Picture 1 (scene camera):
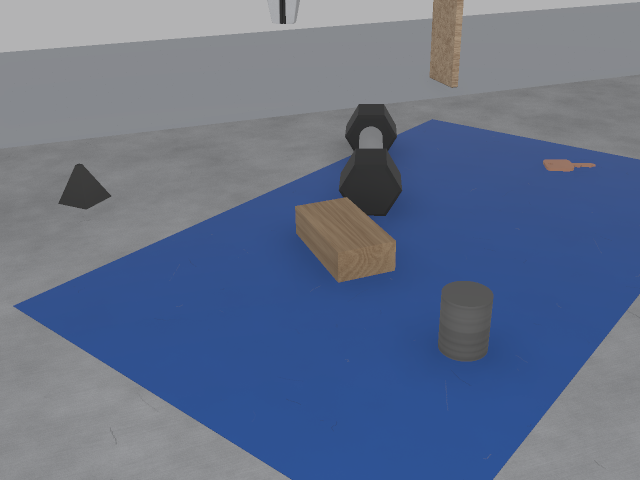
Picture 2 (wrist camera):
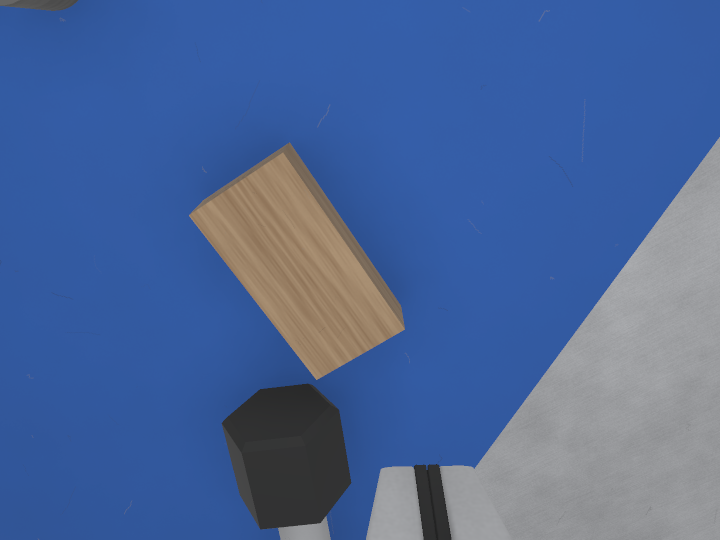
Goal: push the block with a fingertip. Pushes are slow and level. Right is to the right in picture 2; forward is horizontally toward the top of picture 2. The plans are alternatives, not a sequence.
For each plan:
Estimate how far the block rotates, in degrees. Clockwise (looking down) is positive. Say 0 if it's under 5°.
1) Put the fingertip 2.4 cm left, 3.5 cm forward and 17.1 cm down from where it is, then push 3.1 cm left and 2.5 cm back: -29
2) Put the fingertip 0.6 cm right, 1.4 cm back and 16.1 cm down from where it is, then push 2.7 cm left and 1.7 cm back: 23
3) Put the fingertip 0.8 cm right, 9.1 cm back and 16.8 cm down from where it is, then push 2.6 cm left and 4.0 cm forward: 0
